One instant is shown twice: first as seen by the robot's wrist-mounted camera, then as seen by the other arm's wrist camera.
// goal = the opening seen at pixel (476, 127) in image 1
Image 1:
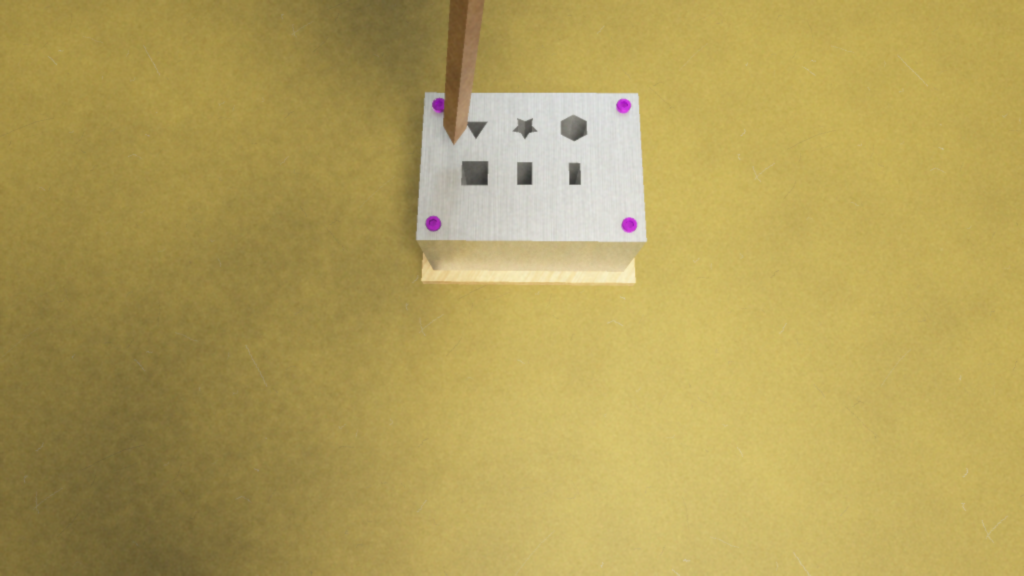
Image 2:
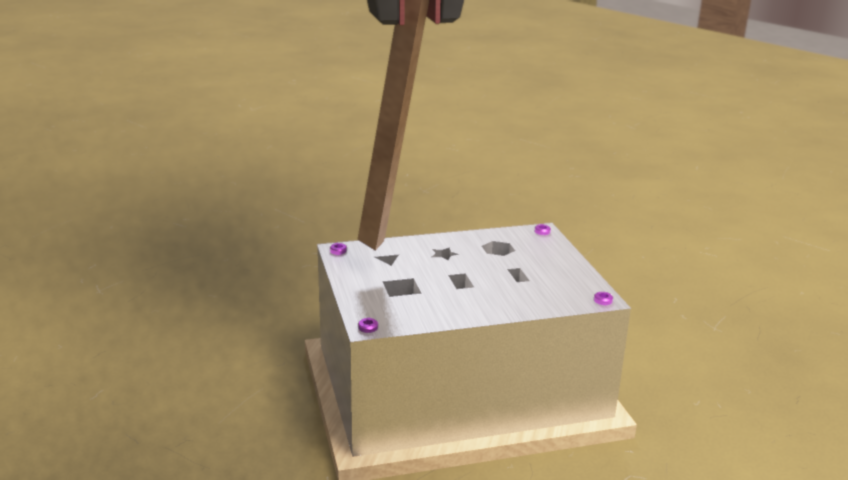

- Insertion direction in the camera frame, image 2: [-0.02, 0.90, 0.44]

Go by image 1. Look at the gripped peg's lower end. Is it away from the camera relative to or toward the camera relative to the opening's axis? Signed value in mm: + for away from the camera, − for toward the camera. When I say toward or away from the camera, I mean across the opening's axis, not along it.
-6.6

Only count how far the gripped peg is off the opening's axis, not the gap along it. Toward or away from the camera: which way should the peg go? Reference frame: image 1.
Away from the camera
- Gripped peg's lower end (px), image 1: [454, 133]
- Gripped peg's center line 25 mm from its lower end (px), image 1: [459, 86]
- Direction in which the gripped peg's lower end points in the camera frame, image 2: [-0.19, 0.90, 0.39]
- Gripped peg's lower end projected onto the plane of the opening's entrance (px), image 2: [372, 273]
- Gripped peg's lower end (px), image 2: [372, 245]
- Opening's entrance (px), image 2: [387, 259]

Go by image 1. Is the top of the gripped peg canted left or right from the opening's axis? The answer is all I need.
Right

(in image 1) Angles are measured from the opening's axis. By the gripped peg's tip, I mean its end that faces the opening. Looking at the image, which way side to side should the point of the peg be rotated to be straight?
Right

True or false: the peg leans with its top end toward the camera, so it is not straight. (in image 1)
True

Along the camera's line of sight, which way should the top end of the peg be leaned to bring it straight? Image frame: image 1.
Away from the camera

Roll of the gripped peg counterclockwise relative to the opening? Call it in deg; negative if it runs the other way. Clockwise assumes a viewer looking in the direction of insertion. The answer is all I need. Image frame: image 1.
0
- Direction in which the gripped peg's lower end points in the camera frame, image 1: [-0.16, 0.24, 0.96]
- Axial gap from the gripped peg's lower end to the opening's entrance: 9.1 mm
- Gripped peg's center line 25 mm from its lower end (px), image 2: [387, 160]
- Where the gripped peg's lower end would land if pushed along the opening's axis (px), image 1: [457, 147]
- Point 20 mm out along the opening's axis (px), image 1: [471, 91]
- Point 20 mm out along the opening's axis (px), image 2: [388, 196]
